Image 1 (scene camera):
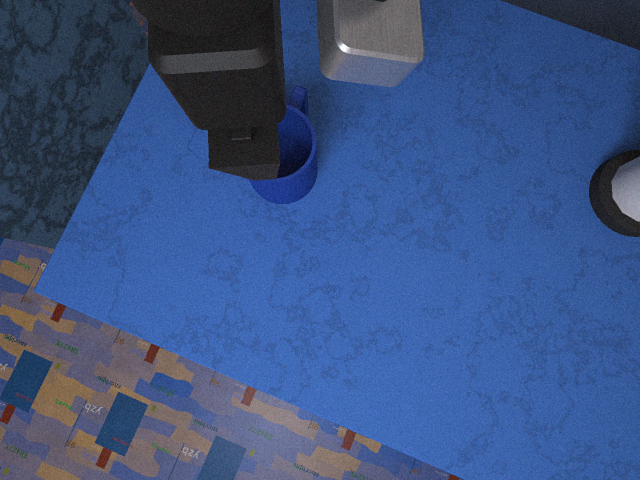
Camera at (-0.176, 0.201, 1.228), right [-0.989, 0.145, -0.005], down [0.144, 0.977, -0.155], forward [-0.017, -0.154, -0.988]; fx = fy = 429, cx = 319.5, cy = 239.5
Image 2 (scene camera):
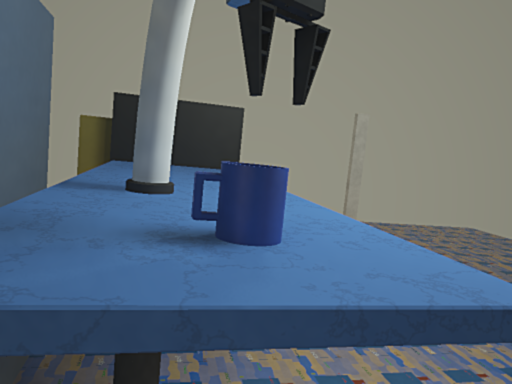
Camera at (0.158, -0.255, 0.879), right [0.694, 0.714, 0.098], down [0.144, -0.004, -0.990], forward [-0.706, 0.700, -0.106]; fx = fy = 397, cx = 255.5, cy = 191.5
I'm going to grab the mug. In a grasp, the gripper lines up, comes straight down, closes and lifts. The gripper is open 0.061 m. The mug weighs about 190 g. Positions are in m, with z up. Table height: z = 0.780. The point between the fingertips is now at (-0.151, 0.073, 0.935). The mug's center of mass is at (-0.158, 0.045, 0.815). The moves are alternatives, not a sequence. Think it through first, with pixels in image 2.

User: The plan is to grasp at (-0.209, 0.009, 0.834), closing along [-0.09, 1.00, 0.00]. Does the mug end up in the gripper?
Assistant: Open fingertips: (171, 183) and (213, 183)
Their height above the table: 0.054 m
Way in: clear.
Between the pads: nothing. They close 0.009 m to the side of it.
Answer: No

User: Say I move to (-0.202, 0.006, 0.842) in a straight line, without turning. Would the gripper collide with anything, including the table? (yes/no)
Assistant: Path of the gripper's tip: (278, 100) to (195, 176)
Height above the table: 0.155 m to 0.062 m
After 0.100 m, a finger hits the mug at (235, 162).
Answer: yes
